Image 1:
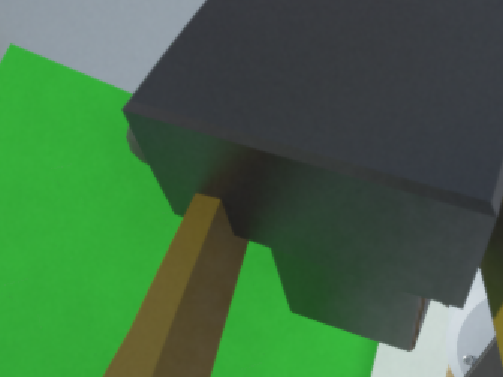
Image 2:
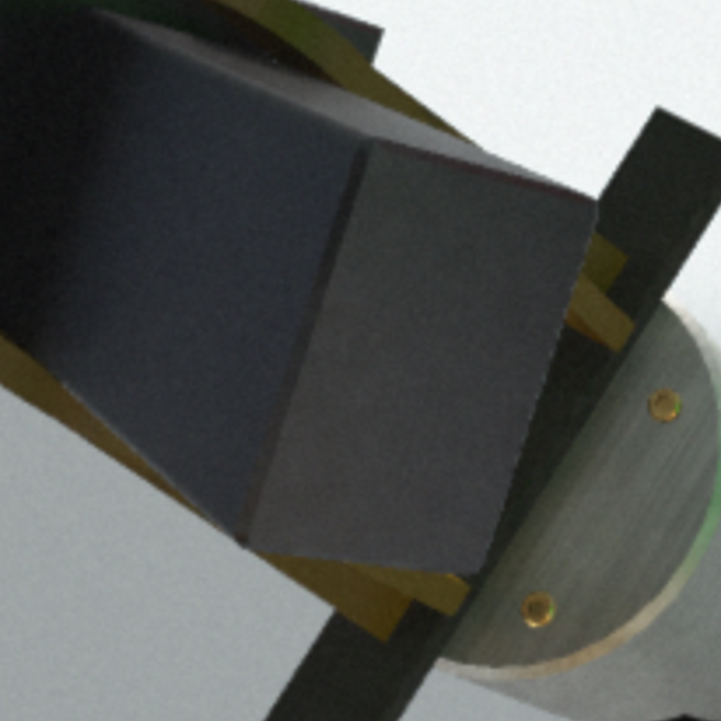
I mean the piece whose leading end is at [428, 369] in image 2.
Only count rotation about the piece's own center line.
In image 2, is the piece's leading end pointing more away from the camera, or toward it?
Toward

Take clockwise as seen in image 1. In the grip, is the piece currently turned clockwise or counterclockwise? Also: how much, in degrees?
Clockwise, 19 degrees

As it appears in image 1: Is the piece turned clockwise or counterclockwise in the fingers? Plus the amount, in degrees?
Clockwise, 19 degrees

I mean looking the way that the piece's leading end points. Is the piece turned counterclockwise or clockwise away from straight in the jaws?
Clockwise

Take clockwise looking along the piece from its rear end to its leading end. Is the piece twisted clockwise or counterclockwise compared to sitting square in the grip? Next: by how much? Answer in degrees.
Clockwise, 19 degrees
